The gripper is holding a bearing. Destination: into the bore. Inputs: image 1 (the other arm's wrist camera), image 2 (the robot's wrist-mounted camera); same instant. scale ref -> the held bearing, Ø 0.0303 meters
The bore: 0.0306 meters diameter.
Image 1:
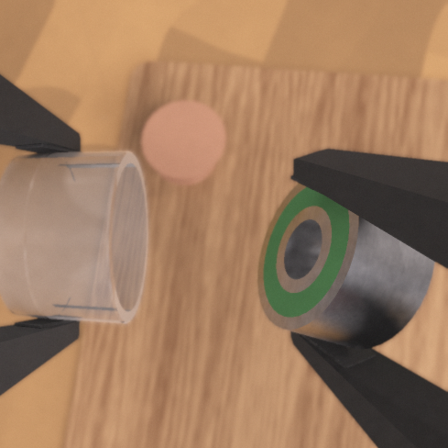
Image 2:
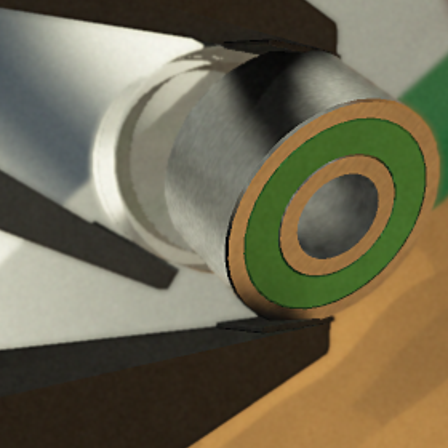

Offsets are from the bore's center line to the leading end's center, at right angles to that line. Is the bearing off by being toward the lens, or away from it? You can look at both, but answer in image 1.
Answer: Toward the lens, 2.2 mm.
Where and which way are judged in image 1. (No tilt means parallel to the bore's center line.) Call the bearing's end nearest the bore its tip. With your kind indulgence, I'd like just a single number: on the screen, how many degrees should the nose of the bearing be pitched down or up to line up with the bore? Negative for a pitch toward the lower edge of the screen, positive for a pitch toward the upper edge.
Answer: -14°
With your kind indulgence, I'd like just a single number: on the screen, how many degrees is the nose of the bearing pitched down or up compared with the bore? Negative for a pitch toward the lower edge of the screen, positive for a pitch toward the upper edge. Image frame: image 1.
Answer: +14°
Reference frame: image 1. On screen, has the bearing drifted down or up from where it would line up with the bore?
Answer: Down
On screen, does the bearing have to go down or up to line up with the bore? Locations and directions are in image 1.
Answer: Up
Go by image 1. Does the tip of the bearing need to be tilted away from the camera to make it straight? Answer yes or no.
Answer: yes
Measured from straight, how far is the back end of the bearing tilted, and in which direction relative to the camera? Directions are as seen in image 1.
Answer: 31°, away from the camera
